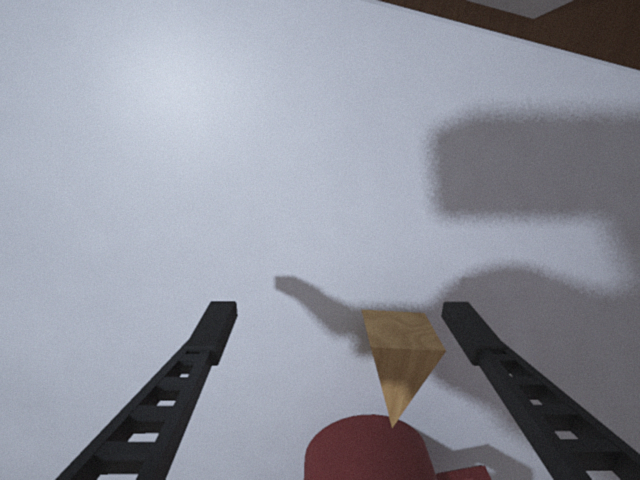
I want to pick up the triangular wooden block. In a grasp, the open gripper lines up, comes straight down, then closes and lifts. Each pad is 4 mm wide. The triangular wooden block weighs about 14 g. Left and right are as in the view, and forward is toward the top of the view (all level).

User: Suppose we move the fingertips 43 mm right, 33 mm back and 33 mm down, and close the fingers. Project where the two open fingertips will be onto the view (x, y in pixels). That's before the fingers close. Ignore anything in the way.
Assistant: [342, 328] and [491, 328]

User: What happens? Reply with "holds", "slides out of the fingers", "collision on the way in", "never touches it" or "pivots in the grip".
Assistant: holds

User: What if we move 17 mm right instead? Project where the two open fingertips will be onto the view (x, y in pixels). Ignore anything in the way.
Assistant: [281, 308] and [484, 308]

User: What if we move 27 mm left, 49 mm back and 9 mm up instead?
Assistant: [176, 427] and [368, 426]

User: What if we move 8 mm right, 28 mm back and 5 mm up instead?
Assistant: [261, 377] and [456, 376]
